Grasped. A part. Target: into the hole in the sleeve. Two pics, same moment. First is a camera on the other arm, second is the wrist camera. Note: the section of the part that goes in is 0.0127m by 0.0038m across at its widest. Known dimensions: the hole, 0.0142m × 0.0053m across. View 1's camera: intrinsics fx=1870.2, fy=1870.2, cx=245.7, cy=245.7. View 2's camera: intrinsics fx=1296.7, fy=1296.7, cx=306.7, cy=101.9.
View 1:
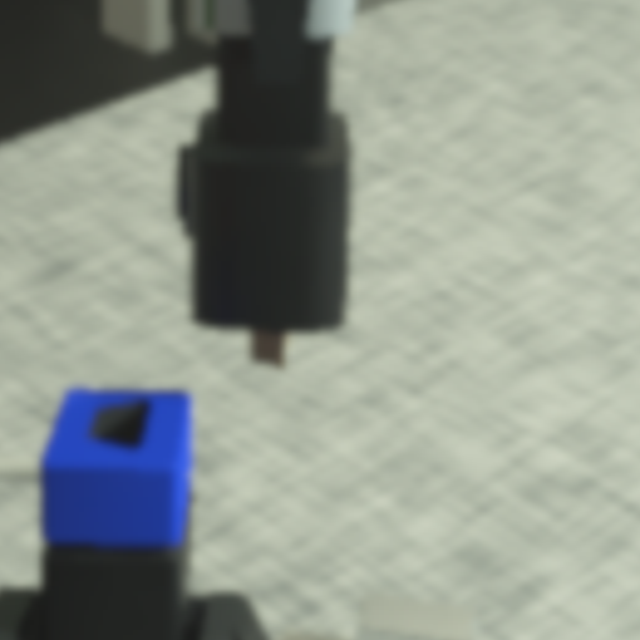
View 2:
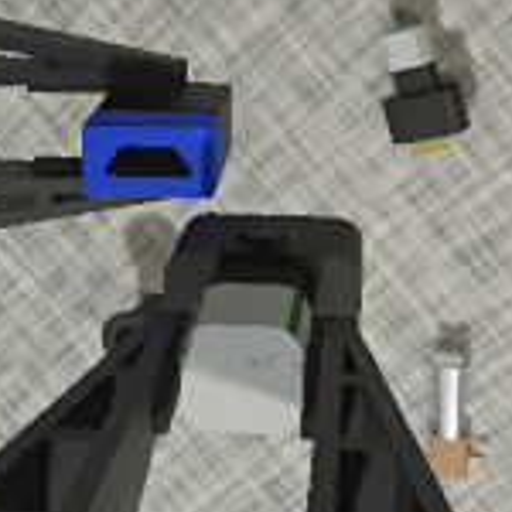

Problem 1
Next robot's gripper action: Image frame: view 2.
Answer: Move the part 2.4 cm left and 0.6 cm to the near side. Then slide it straight in.
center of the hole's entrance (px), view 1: (119, 423)
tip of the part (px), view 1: (267, 349)
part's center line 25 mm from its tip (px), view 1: (273, 109)
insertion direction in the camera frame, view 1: [-0.02, 0.97, 0.24]
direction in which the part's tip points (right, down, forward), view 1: [-0.02, 0.97, 0.26]
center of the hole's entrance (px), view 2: (148, 161)
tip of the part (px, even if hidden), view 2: (276, 246)
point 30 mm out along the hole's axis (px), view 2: (112, 226)
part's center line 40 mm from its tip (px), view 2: (247, 355)
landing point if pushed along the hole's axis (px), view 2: (276, 243)
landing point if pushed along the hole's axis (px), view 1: (267, 360)

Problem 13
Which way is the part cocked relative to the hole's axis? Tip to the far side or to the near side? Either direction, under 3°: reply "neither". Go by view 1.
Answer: neither
